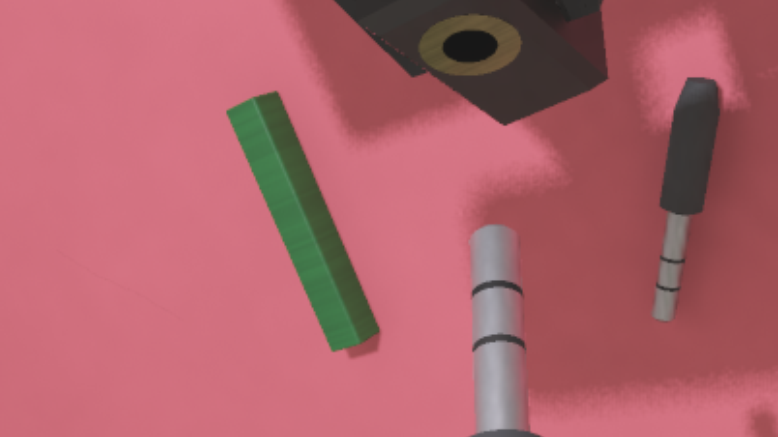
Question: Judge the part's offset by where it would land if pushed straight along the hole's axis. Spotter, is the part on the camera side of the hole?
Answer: No
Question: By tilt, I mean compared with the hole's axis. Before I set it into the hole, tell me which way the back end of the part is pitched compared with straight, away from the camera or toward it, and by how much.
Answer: Toward the camera by 11.0°
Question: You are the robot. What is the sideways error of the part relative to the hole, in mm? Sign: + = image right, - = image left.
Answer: +1 mm
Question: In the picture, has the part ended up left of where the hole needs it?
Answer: No
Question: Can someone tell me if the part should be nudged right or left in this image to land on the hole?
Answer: It should be nudged left.
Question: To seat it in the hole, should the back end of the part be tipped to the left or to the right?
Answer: right
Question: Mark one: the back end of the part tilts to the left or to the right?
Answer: left
